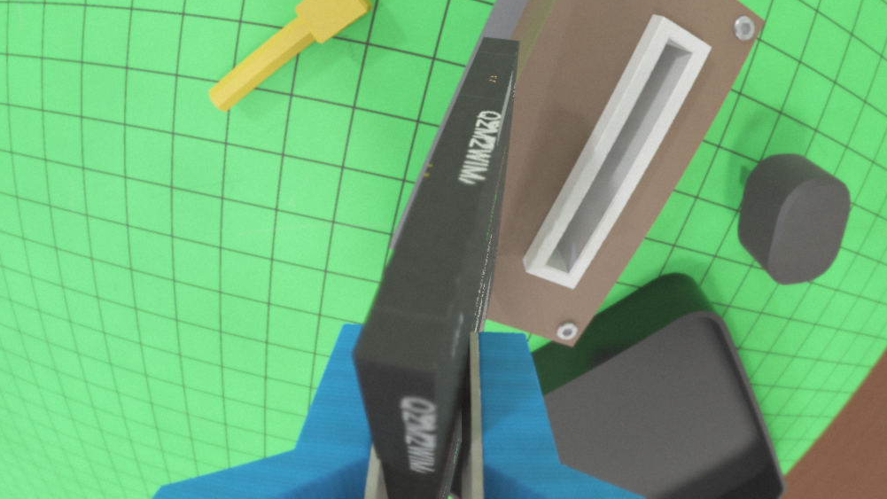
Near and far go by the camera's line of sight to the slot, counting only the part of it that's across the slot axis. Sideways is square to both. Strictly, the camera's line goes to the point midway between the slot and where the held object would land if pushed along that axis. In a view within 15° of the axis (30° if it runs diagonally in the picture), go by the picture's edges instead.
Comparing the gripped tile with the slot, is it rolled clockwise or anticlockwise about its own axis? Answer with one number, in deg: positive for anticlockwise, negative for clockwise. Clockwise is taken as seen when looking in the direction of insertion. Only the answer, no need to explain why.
20
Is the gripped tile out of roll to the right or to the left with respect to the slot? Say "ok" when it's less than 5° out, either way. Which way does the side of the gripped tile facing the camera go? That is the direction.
Left
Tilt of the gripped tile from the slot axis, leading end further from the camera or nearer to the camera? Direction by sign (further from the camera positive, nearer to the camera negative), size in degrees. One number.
-5
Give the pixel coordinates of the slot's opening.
(619, 163)
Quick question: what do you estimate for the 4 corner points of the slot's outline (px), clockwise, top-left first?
(669, 38), (694, 53), (569, 274), (545, 265)
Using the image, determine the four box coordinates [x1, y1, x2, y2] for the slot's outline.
[545, 38, 694, 274]
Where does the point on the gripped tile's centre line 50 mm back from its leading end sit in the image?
(440, 380)
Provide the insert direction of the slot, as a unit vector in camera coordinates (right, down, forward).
[-0.02, -0.48, 0.87]
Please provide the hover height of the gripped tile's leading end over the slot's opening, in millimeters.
8.4 mm
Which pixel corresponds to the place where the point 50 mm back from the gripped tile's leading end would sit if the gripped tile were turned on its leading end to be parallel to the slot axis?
(525, 326)
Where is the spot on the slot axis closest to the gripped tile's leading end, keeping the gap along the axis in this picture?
(631, 176)
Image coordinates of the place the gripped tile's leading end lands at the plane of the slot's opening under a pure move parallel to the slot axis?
(486, 165)
